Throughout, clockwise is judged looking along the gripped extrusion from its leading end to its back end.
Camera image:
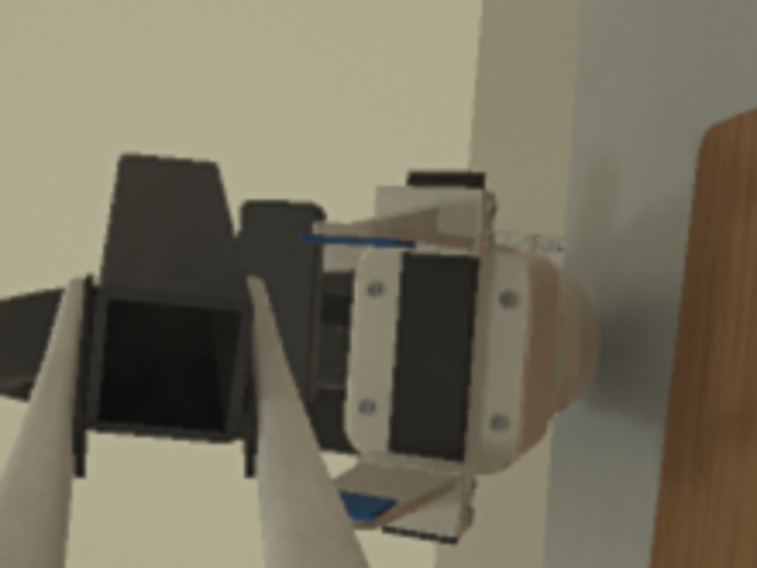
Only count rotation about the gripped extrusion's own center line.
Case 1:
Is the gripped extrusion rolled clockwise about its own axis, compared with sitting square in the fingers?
no
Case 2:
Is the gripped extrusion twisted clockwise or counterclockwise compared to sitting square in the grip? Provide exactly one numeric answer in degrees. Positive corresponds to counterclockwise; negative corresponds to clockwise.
6
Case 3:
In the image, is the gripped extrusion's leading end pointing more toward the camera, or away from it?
away
